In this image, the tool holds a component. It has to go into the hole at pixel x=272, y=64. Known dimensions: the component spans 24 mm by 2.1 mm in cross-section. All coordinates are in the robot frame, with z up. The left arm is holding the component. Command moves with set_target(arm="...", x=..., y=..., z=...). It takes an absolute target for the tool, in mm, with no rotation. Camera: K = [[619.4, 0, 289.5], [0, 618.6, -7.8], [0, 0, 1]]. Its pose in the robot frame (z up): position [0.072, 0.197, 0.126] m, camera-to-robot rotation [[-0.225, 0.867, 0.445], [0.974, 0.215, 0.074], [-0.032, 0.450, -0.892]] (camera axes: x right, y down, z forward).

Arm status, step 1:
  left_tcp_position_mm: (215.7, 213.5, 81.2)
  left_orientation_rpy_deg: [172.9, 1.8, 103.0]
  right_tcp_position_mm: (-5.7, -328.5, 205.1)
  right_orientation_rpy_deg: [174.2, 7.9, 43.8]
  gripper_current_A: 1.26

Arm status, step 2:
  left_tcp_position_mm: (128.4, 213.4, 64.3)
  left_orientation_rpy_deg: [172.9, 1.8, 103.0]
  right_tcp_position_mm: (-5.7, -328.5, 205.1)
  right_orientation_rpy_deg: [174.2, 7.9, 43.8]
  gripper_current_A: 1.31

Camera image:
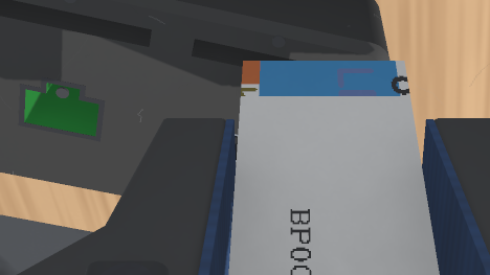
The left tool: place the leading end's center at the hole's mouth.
set_target(arm="left", x=132.1, y=206.2, z=61.7)
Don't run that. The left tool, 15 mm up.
set_target(arm="left", x=128.4, y=213.4, z=79.3)
